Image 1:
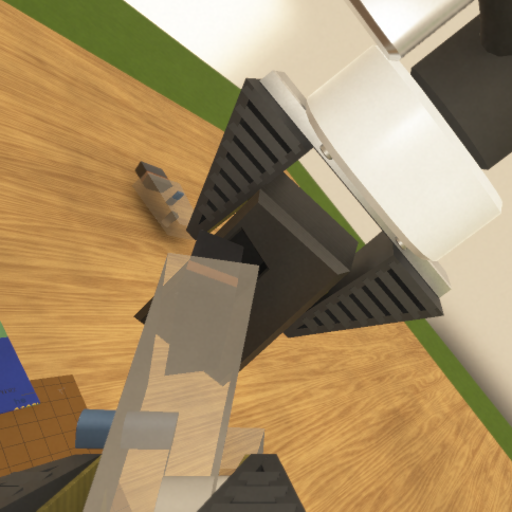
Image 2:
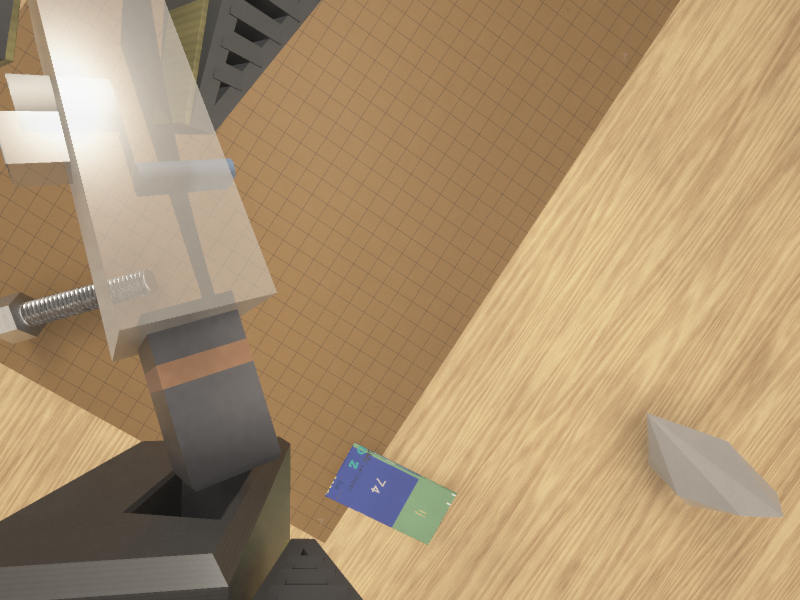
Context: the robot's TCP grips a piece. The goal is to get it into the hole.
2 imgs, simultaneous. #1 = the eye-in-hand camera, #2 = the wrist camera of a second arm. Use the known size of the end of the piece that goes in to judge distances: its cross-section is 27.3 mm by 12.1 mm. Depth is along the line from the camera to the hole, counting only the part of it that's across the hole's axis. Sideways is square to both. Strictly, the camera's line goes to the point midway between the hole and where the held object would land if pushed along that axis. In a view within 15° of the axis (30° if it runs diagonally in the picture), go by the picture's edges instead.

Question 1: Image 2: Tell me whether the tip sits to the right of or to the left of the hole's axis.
Right
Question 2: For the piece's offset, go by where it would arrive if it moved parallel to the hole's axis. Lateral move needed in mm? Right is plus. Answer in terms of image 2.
-3.0 mm
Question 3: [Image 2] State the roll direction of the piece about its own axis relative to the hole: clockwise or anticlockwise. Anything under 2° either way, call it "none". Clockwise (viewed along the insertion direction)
Anticlockwise
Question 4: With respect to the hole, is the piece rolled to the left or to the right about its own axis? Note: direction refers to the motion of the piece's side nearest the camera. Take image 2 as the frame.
Right
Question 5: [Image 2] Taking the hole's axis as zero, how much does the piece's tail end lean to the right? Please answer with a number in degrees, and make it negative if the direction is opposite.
-16.7
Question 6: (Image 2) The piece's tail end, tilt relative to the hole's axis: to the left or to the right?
Left
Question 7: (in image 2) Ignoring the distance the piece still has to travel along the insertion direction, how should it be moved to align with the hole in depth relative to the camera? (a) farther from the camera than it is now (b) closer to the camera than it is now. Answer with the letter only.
a
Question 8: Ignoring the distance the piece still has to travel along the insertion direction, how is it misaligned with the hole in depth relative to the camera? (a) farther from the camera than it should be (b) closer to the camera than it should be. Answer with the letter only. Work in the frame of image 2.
b
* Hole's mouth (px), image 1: [226, 276]
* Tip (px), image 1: [215, 270]
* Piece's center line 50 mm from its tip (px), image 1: [175, 428]
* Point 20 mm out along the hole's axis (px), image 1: [196, 312]
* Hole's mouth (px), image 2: [201, 482]
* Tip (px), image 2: [221, 465]
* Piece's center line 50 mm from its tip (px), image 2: [136, 182]
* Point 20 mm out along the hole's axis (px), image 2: [204, 362]
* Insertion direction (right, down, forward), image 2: [0.01, 1.00, -0.08]
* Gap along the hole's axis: 3.0 mm
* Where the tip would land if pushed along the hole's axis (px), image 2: [220, 484]
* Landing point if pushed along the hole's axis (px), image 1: [220, 265]
